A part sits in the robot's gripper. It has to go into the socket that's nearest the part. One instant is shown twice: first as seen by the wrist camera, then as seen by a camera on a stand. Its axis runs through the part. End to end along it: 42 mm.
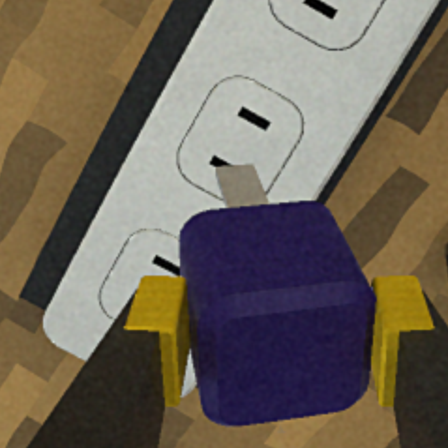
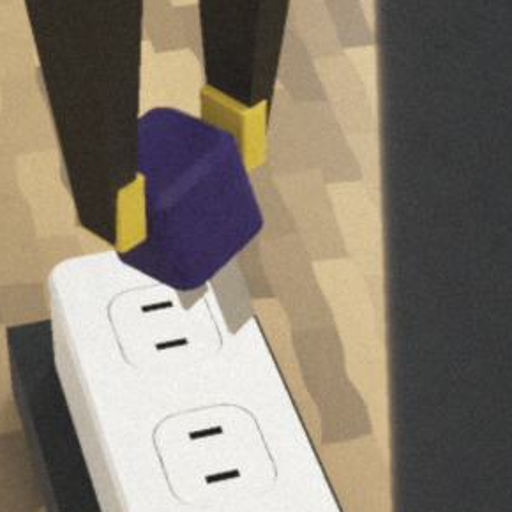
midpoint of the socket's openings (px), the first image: (239, 143)
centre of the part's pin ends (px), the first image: (234, 201)
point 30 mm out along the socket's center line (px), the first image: (232, 193)
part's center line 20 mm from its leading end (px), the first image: (257, 269)
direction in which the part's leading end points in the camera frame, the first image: [-0.21, -0.39, 0.89]
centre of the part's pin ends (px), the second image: (219, 312)
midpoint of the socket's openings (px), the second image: (214, 454)
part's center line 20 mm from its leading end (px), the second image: (190, 238)
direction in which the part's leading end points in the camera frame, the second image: [0.23, 0.73, 0.64]
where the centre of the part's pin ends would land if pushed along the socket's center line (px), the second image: (221, 464)
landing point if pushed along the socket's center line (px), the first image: (244, 129)
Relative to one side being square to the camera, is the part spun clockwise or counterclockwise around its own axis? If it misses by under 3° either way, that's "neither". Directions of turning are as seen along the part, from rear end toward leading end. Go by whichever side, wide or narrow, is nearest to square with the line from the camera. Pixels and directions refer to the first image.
clockwise
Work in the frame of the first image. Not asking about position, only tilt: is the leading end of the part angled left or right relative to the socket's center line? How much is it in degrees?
14° left
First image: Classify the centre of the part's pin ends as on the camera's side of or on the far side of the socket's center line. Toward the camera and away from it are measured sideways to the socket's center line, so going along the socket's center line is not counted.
camera's side
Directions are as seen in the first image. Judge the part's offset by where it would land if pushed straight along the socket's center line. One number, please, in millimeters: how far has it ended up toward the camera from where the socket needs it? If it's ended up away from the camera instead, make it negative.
+3.2 mm
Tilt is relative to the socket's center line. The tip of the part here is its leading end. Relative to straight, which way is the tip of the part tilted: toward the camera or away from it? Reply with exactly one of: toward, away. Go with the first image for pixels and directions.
toward
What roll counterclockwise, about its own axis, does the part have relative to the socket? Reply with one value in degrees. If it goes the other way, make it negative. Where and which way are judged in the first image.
30
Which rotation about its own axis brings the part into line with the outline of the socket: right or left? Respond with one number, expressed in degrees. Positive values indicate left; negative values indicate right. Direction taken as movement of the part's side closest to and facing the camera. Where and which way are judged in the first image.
-30
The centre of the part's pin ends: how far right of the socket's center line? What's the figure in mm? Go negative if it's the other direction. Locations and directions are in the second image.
1.4
